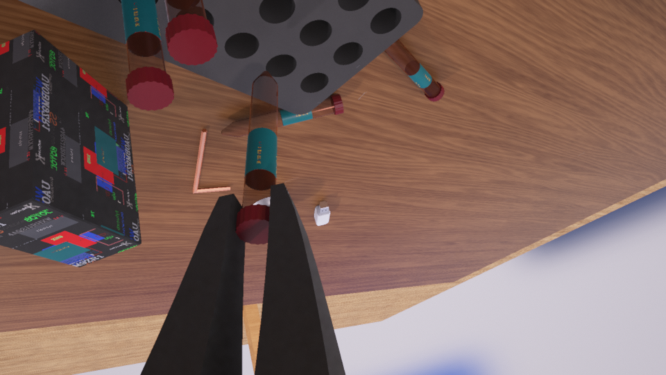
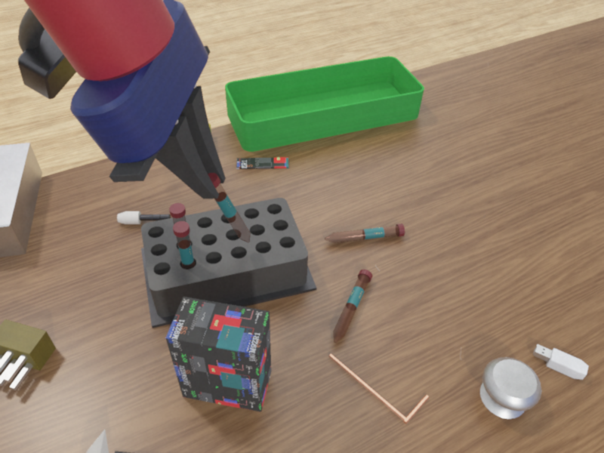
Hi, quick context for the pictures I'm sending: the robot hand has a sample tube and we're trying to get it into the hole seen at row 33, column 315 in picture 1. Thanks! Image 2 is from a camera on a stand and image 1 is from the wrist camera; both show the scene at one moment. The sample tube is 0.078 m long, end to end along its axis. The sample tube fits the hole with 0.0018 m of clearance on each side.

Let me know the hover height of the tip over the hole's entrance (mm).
10.6 mm

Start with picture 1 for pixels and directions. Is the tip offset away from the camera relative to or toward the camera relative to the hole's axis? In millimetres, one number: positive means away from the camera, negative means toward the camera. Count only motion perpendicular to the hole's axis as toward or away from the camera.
1.3

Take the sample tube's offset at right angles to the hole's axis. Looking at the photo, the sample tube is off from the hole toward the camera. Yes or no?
No

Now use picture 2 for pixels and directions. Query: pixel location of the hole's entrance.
[257, 229]

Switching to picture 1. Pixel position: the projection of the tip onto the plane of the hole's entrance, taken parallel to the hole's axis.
[260, 54]

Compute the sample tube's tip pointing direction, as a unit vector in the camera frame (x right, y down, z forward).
[-0.06, -0.76, 0.65]

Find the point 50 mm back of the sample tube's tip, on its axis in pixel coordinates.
[261, 162]

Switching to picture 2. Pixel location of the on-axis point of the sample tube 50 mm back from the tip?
[224, 203]

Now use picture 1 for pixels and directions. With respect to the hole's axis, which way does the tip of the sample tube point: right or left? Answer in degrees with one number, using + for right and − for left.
9

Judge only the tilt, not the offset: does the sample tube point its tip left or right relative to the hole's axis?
Right

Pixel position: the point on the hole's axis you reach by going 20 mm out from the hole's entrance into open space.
[329, 70]

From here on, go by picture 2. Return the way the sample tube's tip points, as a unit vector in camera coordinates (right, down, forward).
[0.29, 0.61, 0.74]

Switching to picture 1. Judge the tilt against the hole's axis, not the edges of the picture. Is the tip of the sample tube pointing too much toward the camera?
No

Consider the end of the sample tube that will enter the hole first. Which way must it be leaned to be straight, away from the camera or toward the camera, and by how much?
Toward the camera, 17°

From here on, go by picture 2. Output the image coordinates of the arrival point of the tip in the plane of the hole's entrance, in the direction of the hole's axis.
[249, 249]

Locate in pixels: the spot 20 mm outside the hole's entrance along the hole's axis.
[256, 213]

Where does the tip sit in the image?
[248, 241]

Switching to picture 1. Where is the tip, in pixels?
[265, 73]
